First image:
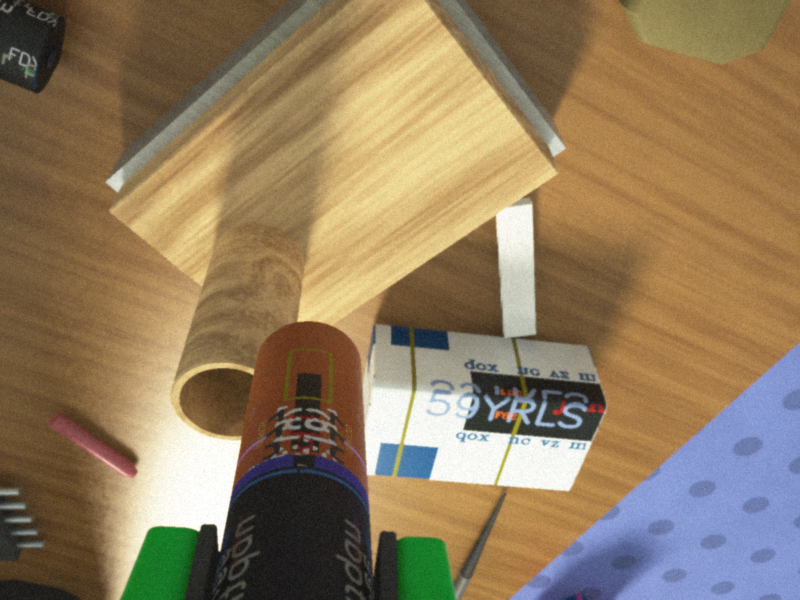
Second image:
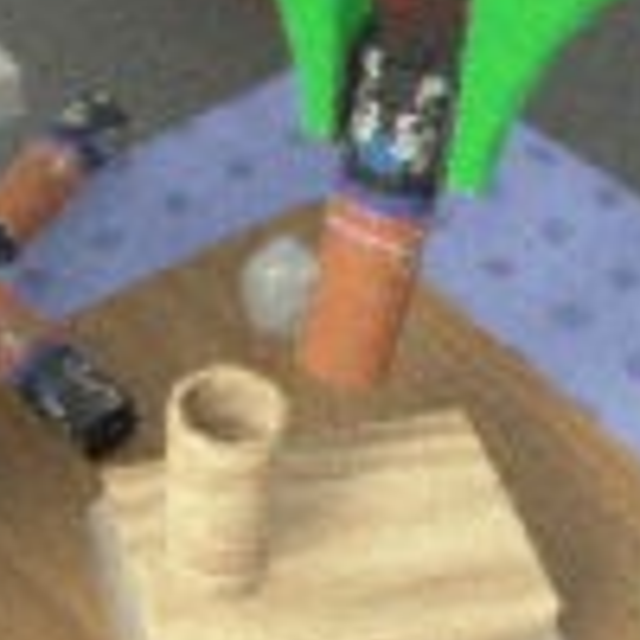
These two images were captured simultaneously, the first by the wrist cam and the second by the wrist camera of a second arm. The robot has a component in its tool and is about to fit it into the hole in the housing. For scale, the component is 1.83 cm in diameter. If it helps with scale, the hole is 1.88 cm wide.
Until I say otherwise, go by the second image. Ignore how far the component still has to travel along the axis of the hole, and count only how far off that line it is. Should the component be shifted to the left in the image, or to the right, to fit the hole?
It should be shifted to the left.
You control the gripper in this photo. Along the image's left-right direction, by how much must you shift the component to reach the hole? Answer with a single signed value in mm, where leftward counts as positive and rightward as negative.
+21 mm
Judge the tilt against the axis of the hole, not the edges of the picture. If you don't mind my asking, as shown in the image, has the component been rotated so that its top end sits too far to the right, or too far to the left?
Its top end sits 6.2° too far to the right.
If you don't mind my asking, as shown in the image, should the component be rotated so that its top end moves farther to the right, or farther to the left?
Its top end should move 6.2° farther to the left.
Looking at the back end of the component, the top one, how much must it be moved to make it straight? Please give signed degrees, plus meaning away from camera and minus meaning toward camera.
-10.7°
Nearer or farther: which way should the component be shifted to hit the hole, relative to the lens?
Nearer
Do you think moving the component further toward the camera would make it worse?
No
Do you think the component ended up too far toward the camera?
No
